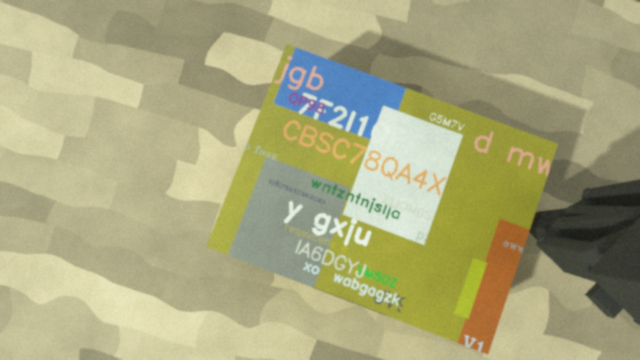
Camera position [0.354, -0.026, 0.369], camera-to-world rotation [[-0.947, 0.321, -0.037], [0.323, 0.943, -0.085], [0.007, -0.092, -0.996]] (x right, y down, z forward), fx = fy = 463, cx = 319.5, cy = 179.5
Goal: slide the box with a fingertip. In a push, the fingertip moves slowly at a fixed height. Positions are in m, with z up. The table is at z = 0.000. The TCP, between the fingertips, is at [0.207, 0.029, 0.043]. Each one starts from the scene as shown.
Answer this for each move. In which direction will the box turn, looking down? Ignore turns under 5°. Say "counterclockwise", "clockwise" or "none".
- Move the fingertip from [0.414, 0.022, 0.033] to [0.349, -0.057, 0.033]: clockwise
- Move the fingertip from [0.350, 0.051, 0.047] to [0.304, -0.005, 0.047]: counterclockwise
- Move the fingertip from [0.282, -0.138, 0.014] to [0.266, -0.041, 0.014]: clockwise
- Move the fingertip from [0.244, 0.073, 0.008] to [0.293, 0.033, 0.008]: clockwise
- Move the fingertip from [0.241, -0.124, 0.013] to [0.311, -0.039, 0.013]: counterclockwise
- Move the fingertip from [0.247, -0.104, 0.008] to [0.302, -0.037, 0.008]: none
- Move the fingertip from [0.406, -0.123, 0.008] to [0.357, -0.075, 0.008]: none
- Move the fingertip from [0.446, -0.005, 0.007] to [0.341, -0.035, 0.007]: clockwise
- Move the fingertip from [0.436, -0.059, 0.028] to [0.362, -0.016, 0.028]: counterclockwise
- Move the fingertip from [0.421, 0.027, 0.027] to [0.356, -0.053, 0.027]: clockwise
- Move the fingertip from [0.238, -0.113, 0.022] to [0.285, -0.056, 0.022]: none
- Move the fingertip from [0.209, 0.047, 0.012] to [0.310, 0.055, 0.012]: clockwise
